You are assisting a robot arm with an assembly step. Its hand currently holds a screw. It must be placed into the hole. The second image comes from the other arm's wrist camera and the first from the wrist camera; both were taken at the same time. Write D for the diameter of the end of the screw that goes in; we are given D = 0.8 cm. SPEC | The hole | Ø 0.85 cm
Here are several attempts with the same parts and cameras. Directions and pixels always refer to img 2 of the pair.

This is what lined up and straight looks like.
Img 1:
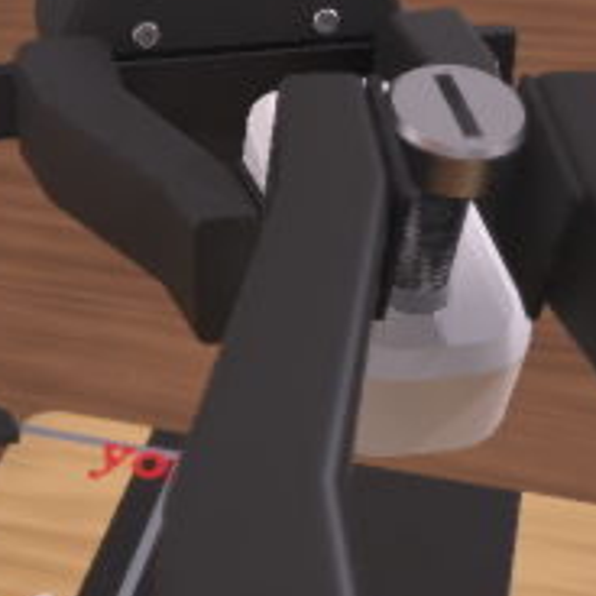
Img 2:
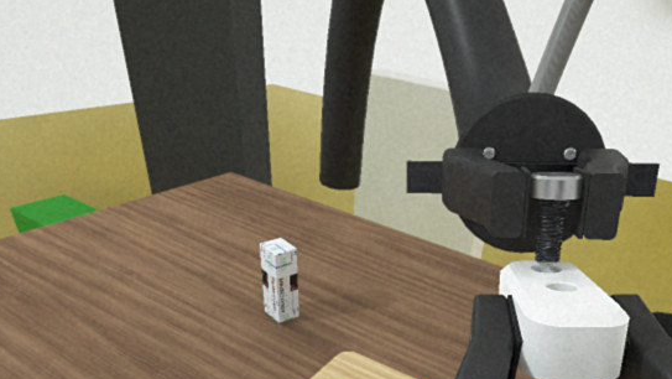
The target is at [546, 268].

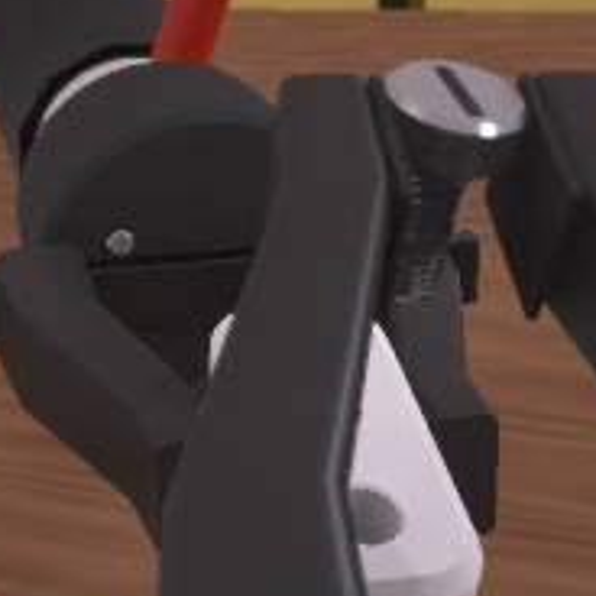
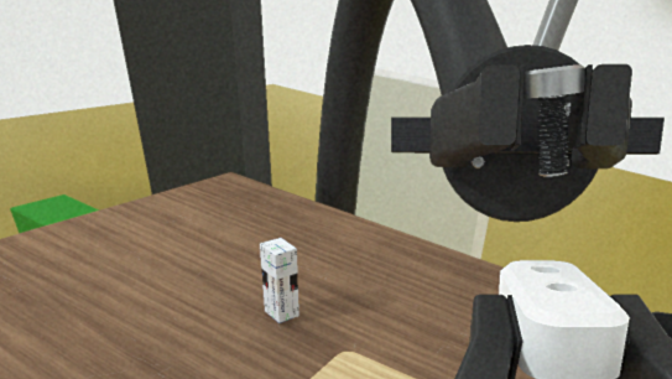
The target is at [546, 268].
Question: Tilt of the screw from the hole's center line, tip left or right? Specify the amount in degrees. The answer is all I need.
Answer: Right, 5 degrees
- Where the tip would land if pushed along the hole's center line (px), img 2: [542, 277]
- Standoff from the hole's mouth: 29 mm

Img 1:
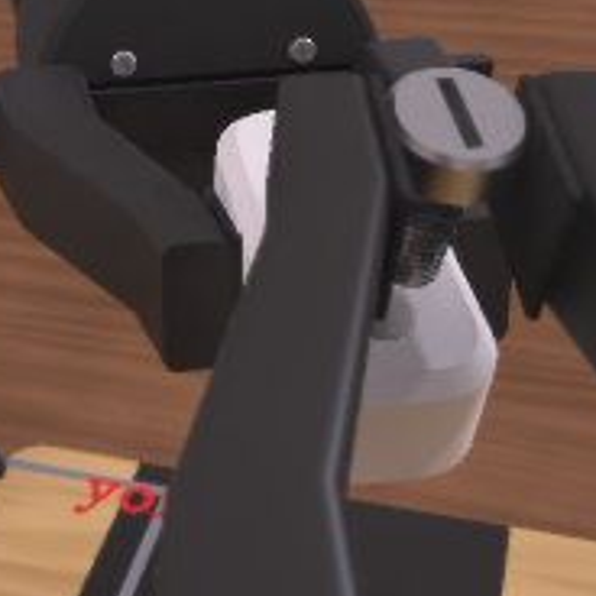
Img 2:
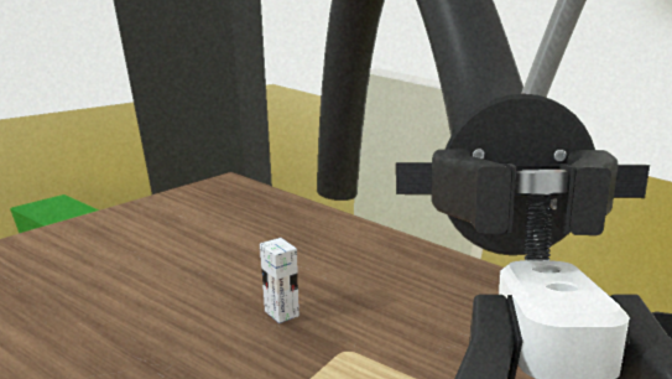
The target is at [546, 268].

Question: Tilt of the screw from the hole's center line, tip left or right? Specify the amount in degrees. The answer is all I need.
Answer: Right, 3 degrees
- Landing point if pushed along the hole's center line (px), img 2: [536, 272]
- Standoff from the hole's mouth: 4 mm
